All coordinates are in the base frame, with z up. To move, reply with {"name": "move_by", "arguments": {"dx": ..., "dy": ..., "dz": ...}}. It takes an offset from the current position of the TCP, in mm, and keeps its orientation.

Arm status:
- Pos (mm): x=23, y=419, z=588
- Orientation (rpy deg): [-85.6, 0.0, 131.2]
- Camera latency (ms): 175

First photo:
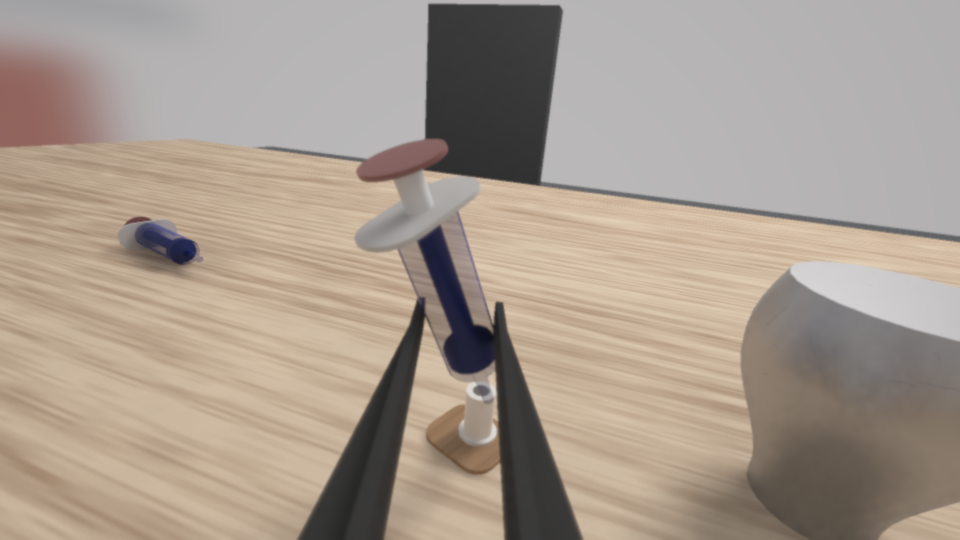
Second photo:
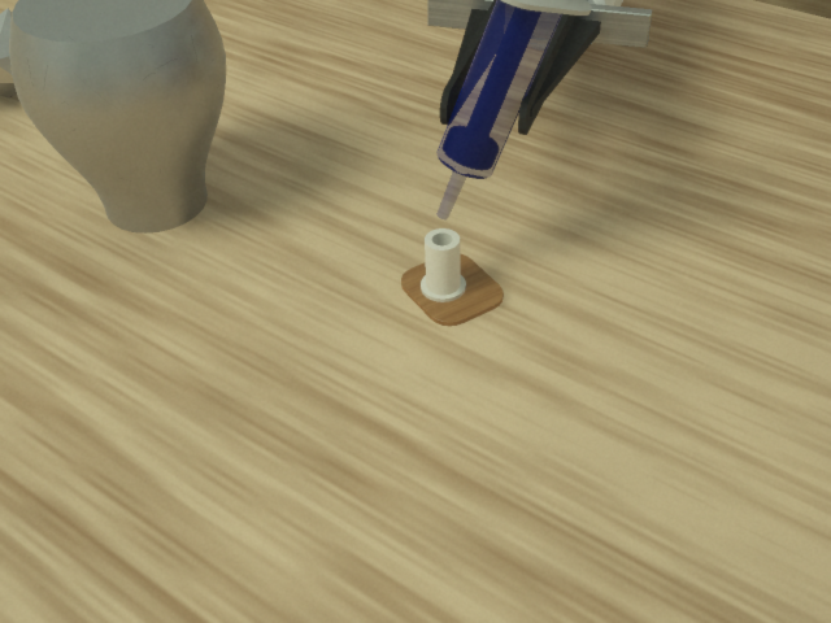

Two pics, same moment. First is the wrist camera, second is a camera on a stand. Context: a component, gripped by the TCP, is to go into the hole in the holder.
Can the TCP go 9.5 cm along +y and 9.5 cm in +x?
{"name": "move_by", "arguments": {"dx": 95, "dy": 95, "dz": 0}}

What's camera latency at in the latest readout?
175 ms
